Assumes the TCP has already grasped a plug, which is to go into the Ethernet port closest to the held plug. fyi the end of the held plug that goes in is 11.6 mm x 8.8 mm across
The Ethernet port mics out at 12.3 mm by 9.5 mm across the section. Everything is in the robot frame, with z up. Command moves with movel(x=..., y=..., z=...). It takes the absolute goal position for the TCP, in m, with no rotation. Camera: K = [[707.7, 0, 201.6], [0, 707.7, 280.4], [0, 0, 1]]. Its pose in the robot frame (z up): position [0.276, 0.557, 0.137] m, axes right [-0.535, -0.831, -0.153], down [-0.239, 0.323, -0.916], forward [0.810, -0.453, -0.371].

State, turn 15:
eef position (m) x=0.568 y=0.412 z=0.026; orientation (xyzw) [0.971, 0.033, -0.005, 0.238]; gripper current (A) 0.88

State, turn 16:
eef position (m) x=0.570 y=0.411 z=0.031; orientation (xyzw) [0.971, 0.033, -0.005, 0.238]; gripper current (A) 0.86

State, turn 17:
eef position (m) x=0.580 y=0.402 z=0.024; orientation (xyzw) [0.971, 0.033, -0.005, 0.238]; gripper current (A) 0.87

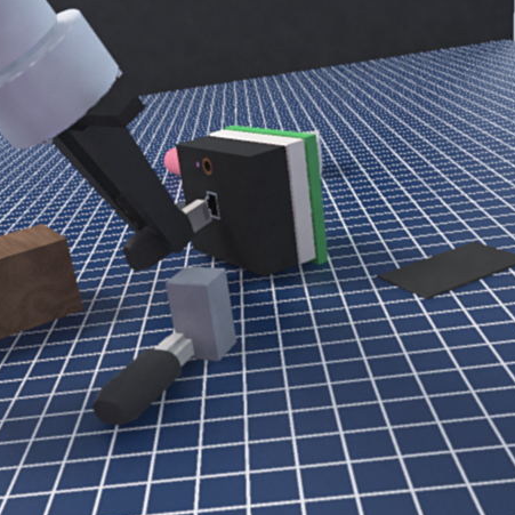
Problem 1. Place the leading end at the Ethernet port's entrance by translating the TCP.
movel(x=0.578, y=0.398, z=0.026)

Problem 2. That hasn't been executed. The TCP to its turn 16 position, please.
movel(x=0.570, y=0.411, z=0.031)
